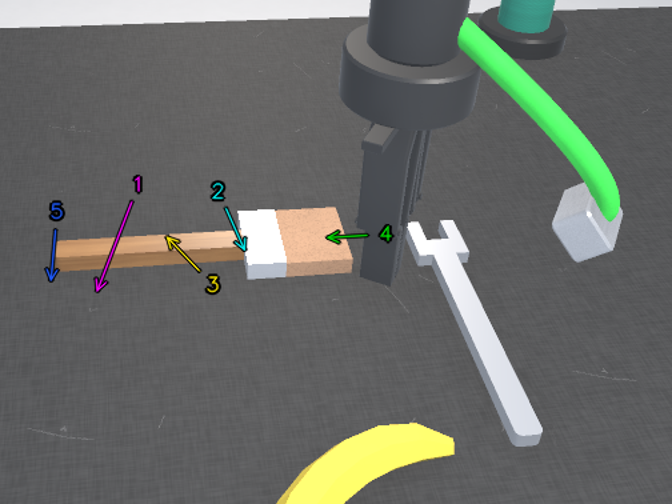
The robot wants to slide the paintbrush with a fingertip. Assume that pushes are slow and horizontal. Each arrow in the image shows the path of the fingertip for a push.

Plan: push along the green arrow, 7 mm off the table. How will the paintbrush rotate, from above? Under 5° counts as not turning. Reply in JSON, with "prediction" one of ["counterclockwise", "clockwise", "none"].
{"prediction": "none"}

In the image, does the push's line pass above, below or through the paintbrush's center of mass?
Through it

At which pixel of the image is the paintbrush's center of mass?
[239, 244]

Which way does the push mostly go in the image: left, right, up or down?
left
